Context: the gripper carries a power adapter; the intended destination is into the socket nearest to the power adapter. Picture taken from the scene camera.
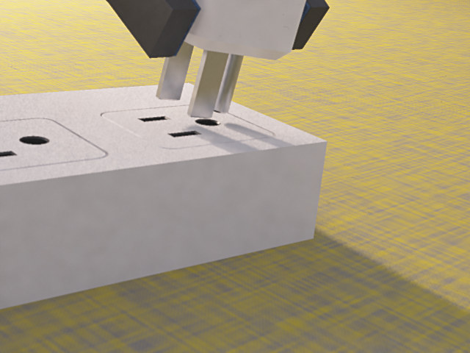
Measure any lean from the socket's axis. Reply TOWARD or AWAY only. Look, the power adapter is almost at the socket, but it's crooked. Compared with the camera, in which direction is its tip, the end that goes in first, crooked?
TOWARD
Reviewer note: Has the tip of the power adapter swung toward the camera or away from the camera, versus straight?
The tip has swung 2.3° toward the camera.
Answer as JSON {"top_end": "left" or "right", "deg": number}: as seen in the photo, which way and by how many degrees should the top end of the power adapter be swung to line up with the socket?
{"top_end": "left", "deg": 9.5}
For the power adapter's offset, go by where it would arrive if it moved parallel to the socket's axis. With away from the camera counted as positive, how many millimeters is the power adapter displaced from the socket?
2.5 mm
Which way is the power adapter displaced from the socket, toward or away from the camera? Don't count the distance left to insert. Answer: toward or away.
away
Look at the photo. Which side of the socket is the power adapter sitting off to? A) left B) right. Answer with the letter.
B
